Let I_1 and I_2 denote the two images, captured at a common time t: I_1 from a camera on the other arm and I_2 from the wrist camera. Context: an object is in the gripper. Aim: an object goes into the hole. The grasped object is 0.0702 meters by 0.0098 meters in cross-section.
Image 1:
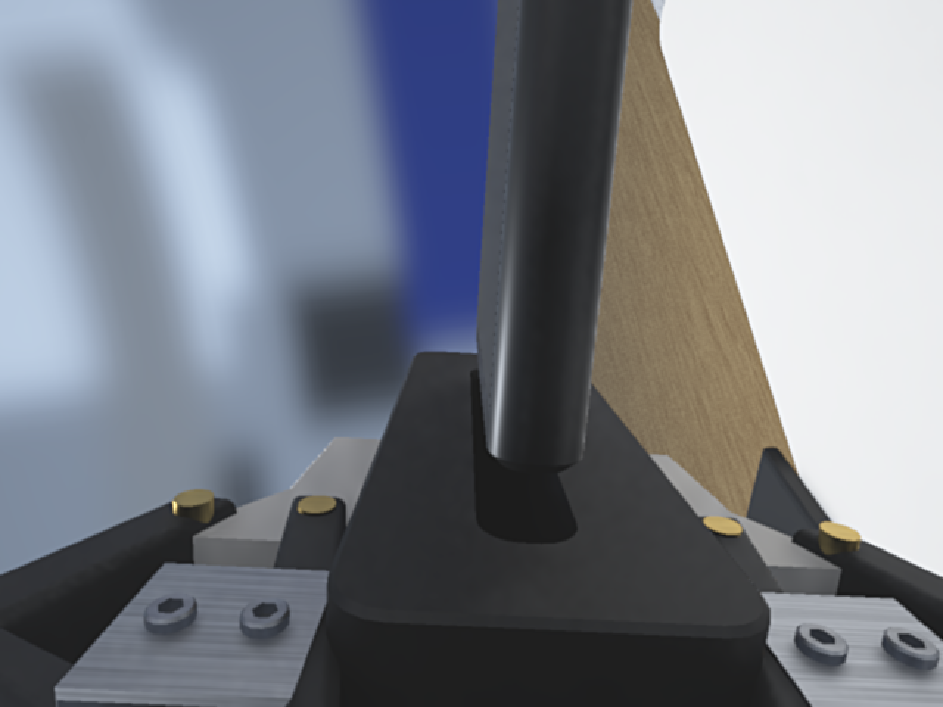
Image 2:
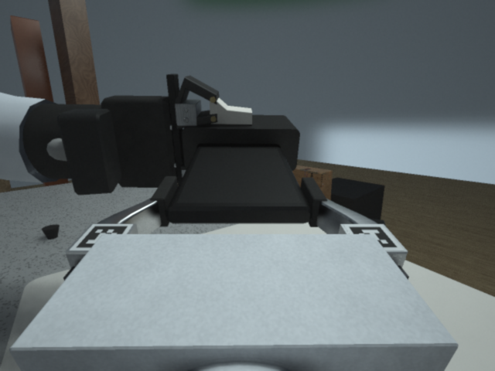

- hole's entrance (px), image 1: x=505, y=423
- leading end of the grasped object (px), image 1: x=510, y=384
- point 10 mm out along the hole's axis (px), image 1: x=510, y=361
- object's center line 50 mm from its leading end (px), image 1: x=538, y=32
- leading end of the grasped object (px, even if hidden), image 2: x=239, y=152
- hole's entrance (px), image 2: x=238, y=149
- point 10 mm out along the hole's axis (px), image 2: x=238, y=153
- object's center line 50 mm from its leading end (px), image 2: x=239, y=176
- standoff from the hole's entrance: 6.3 mm
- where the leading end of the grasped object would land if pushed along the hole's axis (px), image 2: x=239, y=149
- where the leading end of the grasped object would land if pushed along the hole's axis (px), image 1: x=507, y=422
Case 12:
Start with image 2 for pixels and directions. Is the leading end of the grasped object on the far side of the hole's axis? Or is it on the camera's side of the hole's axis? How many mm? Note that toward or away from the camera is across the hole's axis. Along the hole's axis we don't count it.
far side, 0.2 mm
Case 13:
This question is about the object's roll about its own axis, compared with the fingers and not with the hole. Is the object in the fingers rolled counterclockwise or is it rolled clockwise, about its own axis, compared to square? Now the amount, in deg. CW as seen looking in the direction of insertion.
0 deg
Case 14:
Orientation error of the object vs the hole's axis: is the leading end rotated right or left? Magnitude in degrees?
0 deg
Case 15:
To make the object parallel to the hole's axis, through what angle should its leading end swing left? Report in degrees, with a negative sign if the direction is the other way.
0
